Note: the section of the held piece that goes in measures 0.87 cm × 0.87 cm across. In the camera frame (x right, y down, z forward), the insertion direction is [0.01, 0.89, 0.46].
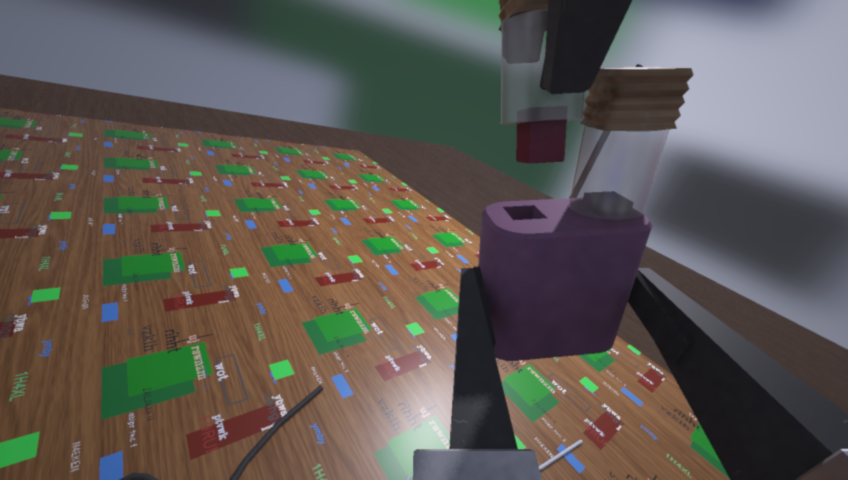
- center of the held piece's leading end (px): (539, 161)
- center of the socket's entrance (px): (524, 212)
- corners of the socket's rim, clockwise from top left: (502, 206), (534, 205), (548, 218), (513, 220)
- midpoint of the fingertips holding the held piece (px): (539, 73)
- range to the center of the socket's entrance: 9.5 cm
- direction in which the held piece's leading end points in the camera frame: [0.05, 0.96, 0.27]
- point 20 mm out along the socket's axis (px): (534, 134)
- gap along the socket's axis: 13.2 mm
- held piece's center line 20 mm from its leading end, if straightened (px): (551, 72)
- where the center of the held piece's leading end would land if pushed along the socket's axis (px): (532, 210)
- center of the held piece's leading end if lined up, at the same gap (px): (530, 162)

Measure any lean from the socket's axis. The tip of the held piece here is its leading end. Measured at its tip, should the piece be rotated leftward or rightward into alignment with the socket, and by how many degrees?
Leftward, 6°

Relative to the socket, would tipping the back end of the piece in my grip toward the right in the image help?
Yes

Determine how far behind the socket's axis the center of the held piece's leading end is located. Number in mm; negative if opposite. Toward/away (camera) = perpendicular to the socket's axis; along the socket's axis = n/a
1.5

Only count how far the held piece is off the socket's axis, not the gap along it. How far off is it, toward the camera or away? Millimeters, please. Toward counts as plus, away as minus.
-1.5 mm

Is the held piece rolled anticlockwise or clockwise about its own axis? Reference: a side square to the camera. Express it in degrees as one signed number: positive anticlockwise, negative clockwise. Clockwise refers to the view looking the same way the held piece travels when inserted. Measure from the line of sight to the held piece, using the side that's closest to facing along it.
24

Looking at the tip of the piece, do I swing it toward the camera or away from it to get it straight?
Away

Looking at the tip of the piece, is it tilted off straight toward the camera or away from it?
Toward

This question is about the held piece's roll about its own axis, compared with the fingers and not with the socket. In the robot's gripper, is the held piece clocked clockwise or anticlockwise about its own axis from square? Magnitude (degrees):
0°
